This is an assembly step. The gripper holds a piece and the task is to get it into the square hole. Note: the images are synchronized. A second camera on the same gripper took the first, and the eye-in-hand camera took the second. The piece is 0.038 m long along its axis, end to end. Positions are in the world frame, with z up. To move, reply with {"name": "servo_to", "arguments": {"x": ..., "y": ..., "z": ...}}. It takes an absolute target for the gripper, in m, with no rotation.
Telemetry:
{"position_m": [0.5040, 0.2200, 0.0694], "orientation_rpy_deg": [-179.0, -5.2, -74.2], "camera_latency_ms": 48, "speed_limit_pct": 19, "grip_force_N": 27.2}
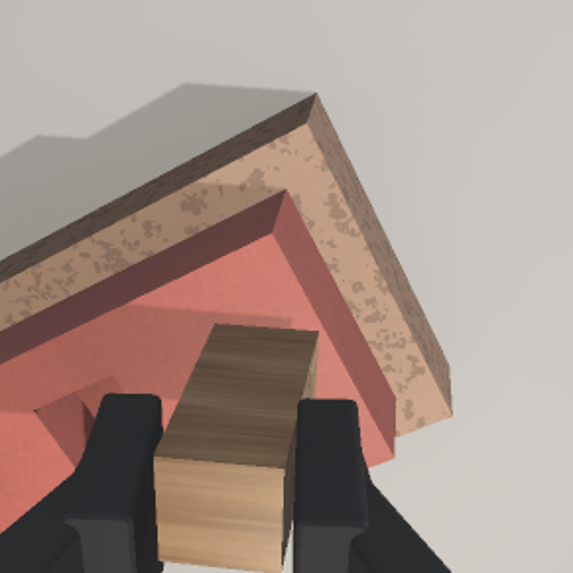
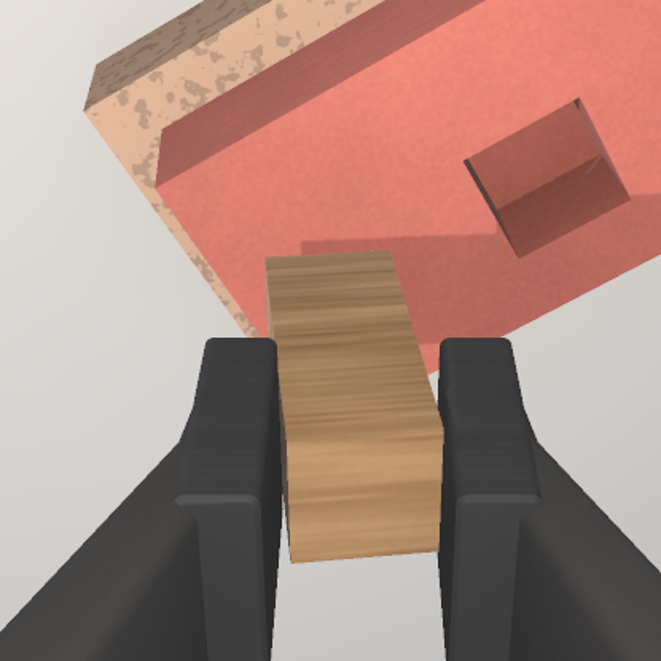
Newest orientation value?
[-179.0, -5.2, -74.2]
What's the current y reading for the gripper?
0.2200 m
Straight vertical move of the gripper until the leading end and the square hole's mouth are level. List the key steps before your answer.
Now at [0.5040, 0.2200, 0.0694]
Move by [0.0000, 0.0000, -0.0036]
x: 0.5040 + 0.0000 = 0.5040
y: 0.2200 + 0.0000 = 0.2200
z: 0.0694 - 0.0036 = 0.0658
Answer: {"name": "servo_to", "arguments": {"x": 0.5040, "y": 0.2200, "z": 0.0658}}
